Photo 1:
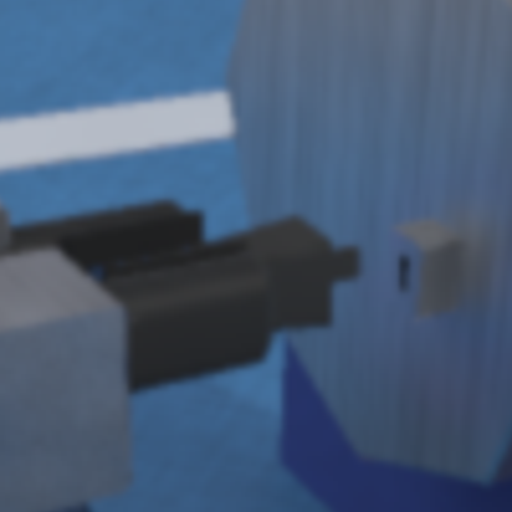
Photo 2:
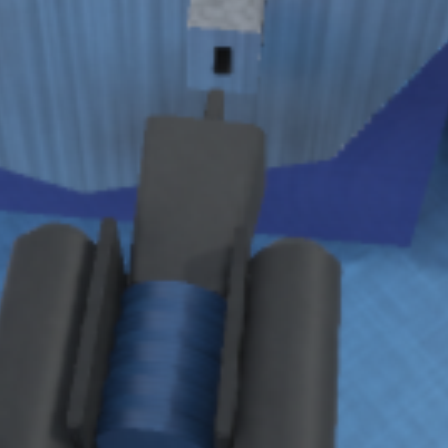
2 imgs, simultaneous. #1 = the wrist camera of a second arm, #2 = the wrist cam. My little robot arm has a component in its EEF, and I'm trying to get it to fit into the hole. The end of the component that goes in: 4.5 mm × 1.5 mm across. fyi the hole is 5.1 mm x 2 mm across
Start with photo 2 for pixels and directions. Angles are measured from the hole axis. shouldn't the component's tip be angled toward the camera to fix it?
no
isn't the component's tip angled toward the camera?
yes
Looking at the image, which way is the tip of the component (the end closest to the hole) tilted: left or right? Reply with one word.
right
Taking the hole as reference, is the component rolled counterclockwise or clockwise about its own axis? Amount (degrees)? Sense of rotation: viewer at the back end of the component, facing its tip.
Unclear from this view: somewhere between 21 deg clockwise and 10 deg counterclockwise. A closer look or another angle would help.
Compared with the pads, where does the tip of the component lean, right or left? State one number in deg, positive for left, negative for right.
-3
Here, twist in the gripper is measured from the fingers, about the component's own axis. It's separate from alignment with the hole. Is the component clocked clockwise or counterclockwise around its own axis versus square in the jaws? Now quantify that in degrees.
Can't tell exactly from this view: probably between 24 deg clockwise and 7 deg counterclockwise. I'd look again from closer, or from another side.
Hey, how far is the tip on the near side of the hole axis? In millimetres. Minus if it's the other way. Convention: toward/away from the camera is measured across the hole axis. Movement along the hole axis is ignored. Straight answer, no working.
3.2
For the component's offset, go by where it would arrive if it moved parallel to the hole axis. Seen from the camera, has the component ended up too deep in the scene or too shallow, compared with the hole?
Too shallow
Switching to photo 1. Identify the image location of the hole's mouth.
[403, 272]
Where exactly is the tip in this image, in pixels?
[357, 261]
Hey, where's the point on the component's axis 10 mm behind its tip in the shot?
[288, 275]
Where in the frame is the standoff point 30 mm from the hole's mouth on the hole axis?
[200, 316]
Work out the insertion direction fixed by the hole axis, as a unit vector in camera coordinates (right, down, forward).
[0.83, -0.20, 0.52]
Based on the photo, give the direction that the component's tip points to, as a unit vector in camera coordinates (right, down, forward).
[0.86, -0.20, 0.47]
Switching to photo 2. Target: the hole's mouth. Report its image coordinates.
[222, 61]
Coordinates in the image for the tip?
[217, 100]
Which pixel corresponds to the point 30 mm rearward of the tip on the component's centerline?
[165, 386]
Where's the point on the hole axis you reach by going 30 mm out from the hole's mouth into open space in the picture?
[192, 321]
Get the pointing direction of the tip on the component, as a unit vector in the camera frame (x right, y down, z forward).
[0.14, -0.77, 0.62]
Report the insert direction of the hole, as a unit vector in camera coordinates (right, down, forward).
[0.08, -0.76, 0.64]
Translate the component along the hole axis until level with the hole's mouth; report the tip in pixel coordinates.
[223, 42]
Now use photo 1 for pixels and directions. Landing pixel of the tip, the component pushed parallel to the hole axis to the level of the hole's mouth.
[405, 251]
